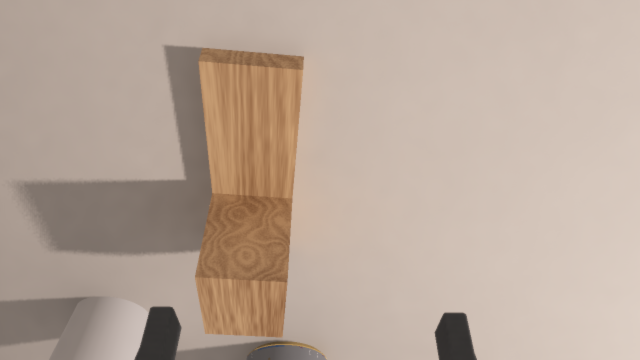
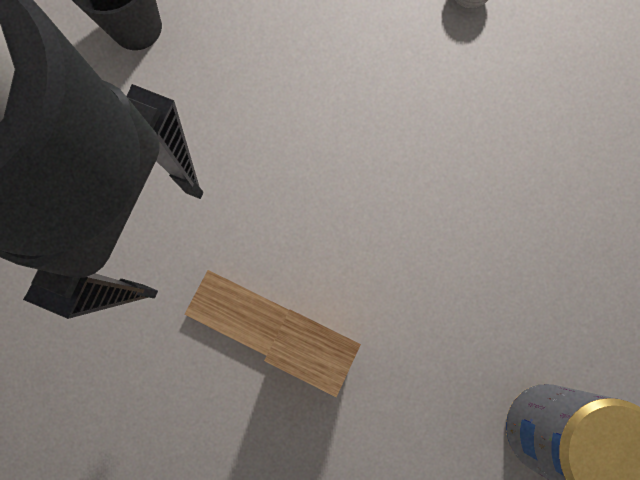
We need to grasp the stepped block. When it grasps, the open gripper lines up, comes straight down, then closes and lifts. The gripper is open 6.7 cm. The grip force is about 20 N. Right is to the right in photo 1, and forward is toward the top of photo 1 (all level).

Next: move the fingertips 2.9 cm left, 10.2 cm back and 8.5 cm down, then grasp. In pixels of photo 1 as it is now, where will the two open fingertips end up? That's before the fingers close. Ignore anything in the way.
(197, 257) and (323, 260)

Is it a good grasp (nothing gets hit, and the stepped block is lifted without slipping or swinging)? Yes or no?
Yes
